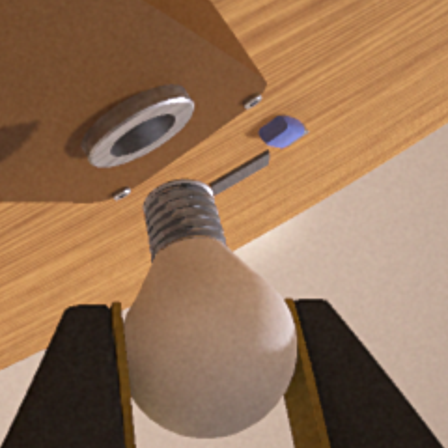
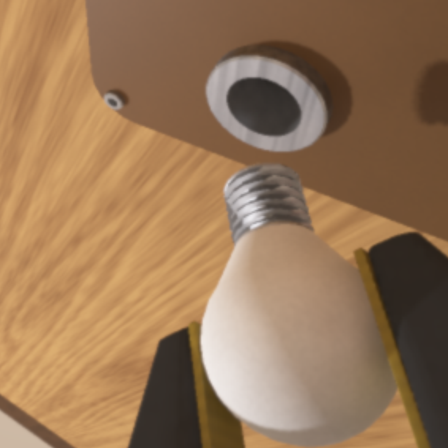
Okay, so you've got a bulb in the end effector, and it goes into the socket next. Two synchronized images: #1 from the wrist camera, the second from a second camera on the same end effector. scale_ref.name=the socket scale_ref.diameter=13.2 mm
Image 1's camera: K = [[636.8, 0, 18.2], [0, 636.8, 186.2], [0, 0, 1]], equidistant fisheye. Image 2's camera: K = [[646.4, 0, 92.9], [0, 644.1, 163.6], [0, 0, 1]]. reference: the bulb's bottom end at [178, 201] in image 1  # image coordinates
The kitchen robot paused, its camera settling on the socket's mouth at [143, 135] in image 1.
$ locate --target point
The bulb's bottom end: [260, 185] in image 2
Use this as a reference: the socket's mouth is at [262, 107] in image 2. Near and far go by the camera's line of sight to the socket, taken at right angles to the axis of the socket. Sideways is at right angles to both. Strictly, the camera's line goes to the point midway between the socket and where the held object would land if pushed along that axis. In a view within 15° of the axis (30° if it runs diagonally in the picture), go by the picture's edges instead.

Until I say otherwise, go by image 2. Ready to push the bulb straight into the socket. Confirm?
Not yet. Swing the bulb's rear end 30 degrees to the left and 10 degrees away from the viewer, pivoting on its leading end. Move the bulb 5.7 mm to the left and 0.6 mm toward the viewer. Then slide it straight in.
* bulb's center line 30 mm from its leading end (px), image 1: [211, 370]
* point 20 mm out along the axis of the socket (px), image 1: [198, 234]
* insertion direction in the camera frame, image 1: [-0.41, -0.85, 0.33]
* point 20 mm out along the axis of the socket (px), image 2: [215, 191]
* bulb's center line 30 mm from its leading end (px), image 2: [303, 367]
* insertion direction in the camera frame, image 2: [0.50, -0.69, 0.52]
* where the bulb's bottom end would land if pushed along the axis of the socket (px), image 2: [292, 124]
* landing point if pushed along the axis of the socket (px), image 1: [136, 127]
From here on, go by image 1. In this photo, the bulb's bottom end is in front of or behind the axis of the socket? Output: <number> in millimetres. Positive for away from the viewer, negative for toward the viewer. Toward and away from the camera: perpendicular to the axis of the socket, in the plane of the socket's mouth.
-5.7
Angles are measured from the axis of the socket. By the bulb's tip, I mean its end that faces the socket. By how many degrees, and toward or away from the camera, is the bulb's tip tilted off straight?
28 degrees, away from the camera.
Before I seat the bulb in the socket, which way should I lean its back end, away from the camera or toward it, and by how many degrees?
Away from the camera, by 28 degrees.
